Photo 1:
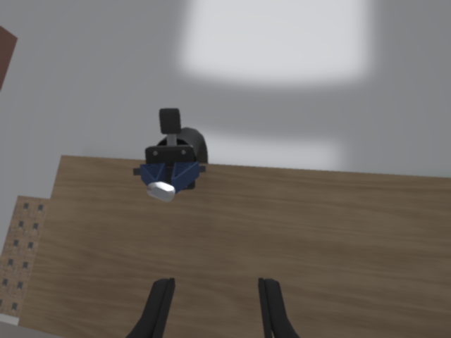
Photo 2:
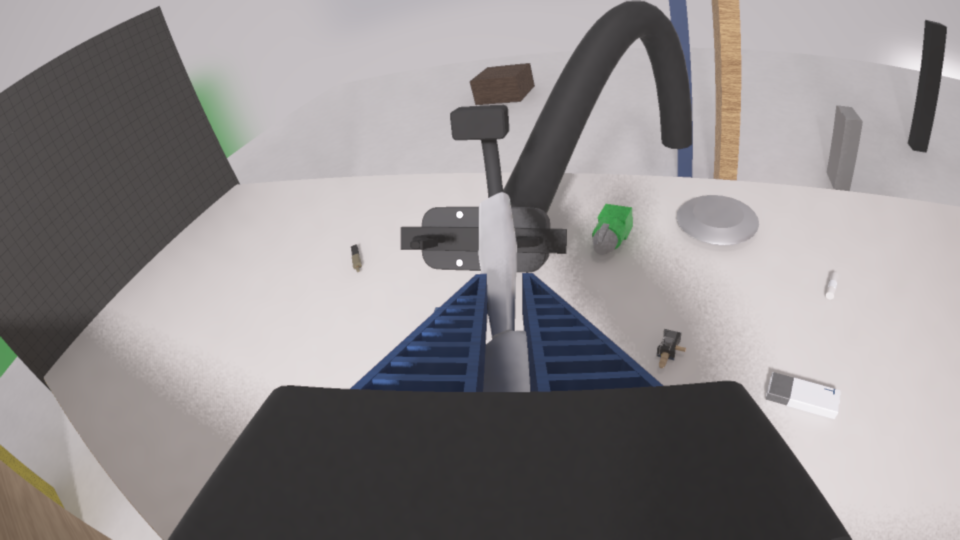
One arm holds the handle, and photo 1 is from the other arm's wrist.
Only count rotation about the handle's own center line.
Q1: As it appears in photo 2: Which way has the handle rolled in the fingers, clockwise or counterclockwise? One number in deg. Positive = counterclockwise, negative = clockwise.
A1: +26
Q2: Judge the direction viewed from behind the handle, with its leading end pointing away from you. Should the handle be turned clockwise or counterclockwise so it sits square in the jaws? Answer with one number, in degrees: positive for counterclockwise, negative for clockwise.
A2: -26
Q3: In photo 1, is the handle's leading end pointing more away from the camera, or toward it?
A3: Toward
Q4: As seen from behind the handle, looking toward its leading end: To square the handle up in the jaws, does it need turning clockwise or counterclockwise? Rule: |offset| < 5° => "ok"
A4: Clockwise
